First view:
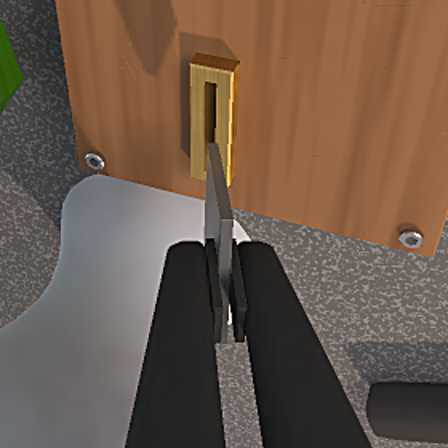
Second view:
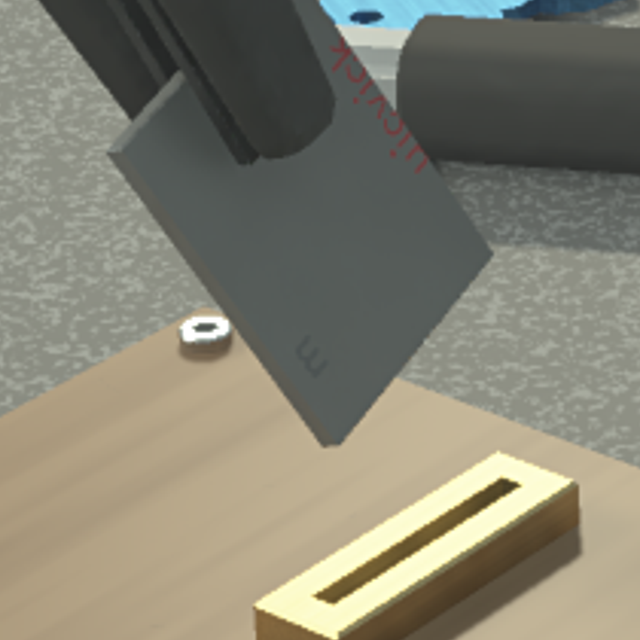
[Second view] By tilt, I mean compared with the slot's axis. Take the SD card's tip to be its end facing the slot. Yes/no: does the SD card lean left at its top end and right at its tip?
yes
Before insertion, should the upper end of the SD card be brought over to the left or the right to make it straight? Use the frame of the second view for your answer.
right
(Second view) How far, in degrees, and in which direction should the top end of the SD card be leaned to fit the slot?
29° to the right
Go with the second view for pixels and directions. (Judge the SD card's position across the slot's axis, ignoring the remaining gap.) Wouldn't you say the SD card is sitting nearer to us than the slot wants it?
No
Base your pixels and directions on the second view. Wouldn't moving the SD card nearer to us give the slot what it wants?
Yes
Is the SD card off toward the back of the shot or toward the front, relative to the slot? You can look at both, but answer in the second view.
Toward the back
